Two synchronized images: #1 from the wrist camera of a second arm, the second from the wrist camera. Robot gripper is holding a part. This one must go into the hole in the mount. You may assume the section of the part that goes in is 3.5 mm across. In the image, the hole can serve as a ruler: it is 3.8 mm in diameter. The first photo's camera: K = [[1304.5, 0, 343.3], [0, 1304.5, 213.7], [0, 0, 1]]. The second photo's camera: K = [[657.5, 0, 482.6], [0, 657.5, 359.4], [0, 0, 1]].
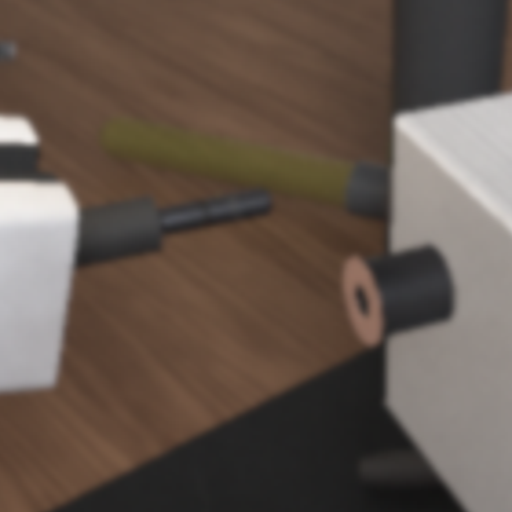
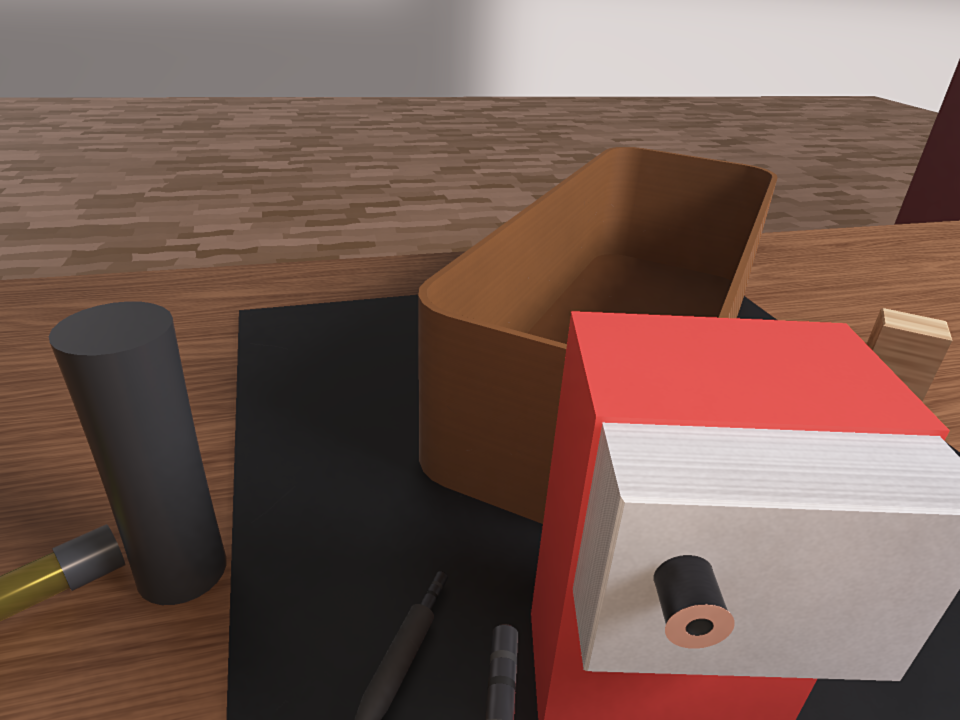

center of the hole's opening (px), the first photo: [362, 301]
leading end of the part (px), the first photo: [269, 200]
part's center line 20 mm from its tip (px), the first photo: [106, 233]
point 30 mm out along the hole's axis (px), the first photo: [82, 369]
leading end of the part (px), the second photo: [505, 629]
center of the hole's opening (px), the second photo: [699, 627]
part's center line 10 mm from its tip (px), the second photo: [500, 701]
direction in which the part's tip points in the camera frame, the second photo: [0.09, -0.56, 0.83]
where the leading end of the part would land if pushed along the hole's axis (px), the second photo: [505, 627]
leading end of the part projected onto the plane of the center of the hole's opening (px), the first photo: [271, 200]

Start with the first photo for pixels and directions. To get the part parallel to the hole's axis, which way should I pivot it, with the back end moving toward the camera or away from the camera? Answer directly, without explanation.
toward

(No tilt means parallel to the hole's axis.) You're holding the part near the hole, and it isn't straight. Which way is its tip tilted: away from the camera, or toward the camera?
toward

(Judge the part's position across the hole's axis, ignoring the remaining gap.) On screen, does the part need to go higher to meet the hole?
No

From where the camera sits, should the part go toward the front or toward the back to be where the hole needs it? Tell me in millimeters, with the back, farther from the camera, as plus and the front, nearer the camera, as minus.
-23.0 mm

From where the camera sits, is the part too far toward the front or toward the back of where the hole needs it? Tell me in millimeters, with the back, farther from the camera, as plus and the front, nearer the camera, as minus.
+23.0 mm

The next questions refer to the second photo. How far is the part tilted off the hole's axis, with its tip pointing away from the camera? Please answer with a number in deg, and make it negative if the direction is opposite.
-1

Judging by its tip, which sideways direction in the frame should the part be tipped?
Left

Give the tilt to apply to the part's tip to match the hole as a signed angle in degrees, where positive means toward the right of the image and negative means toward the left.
-5°
